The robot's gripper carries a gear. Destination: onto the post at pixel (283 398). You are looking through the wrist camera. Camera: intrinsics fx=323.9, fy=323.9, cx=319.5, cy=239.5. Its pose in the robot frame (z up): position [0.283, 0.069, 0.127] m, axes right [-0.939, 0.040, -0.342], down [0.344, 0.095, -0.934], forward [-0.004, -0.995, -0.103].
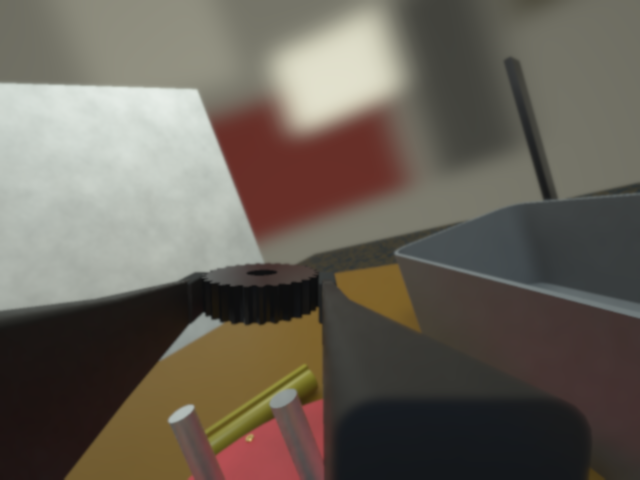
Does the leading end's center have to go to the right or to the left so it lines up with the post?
Left
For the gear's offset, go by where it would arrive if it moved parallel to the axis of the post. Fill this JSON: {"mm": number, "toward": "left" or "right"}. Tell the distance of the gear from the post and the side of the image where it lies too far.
{"mm": 5.3, "toward": "right"}
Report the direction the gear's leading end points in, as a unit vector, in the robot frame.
[0.34, -0.01, -0.94]
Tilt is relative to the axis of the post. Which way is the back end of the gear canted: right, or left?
It's canted right.
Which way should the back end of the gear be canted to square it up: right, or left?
It should be canted left.
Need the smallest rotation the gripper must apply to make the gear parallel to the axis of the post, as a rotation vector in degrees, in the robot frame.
[0, 20, 0]
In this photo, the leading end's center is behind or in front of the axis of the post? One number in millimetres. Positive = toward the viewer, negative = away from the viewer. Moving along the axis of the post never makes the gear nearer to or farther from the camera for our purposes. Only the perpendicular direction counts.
-16.4
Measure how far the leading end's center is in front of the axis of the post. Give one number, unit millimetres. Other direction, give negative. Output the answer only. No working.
-16.4
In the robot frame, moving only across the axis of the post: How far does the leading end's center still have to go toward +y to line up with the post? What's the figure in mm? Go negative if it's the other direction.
+17.2
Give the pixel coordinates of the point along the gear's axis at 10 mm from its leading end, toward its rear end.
(262, 278)
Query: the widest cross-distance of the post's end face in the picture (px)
30 px
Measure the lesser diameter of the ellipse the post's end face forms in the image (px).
14 px
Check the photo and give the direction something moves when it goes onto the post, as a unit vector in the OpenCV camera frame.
[0.34, 0.93, 0.10]
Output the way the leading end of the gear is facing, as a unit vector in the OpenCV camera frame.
[0.00, 0.99, 0.10]
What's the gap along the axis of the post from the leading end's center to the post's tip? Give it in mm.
28.1 mm
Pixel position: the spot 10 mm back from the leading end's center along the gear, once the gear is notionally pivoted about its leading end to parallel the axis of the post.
(253, 280)
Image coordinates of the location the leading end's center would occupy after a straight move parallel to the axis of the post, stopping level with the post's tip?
(288, 371)
